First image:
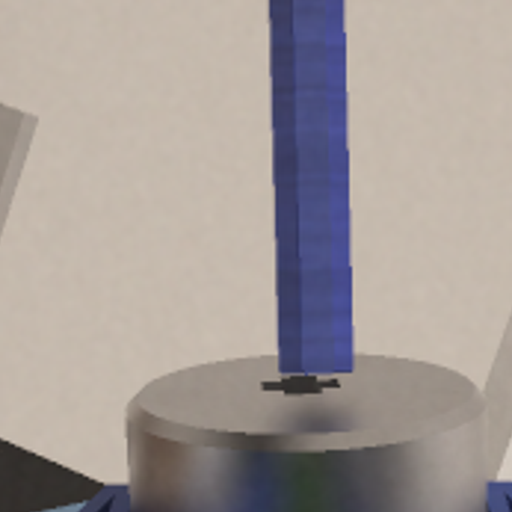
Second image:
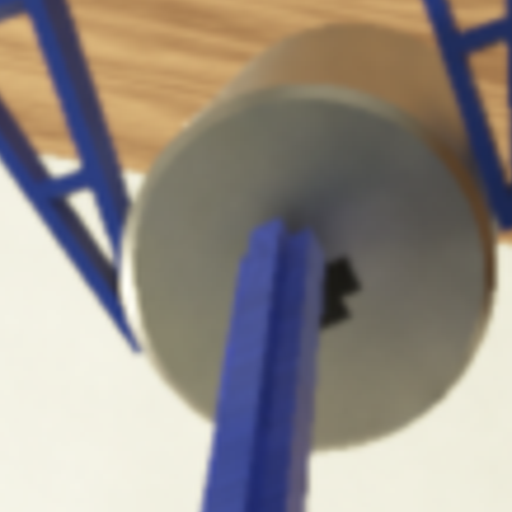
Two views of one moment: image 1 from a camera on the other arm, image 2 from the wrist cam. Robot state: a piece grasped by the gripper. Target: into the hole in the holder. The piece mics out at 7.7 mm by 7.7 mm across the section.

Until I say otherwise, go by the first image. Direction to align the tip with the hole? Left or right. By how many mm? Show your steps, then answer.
Tip at [315, 372], hole at [300, 385]
Gap along the axis ≈ 2.4 mm
Pushed straight in, it lands at [316, 395]
Its miss has a component of 15.5 px right
Scale that way ≈ 9.46 px/mm
Offset = 15.5 / 9.46 = 1.6 mm
=> Left, 1.6 mm

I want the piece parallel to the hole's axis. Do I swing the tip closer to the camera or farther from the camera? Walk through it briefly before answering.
If it were straight, the piece would be seen about 77° from end-on
It's seen about 86° from end-on
Its tail end leans 86 - 77 = 9° farther from the camera, so its tip points closer to the camera
=> Farther

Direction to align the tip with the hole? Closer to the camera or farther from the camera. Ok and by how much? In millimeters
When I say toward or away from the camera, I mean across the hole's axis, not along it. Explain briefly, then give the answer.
The first image: tip at [315, 372], hole at [300, 385]
The second image: tip at [282, 255], hole at [317, 288]
Let g be the gap along the axis, d the offset away from the first image's camera, and s the offset to the right in the first image
s ≈ 1.6 mm
In the first image it looks 1.3 mm out along the axis: 0.97 g + 0.23 d = 1.3
In the second image it looks -1.9 mm out along the axis: 0.23 g + 0.73 d + 0.65 s = -1.9
Solving: g = 2.5 mm, d = -4.8 mm
=> Farther, 4.8 mm
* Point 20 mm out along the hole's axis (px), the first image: [295, 199]
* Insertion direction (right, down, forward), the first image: [0.02, 0.98, 0.19]
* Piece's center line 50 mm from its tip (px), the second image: [257, 473]
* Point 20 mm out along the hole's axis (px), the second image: [298, 335]
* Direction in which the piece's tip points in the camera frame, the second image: [0.09, -0.38, 0.92]
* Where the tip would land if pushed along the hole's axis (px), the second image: [285, 250]

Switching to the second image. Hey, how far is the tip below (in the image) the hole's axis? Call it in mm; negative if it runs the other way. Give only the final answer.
-3.8

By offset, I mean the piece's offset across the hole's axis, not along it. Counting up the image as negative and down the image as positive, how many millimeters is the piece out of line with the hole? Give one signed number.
-3.8 mm

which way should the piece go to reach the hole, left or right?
right

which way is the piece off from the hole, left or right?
left
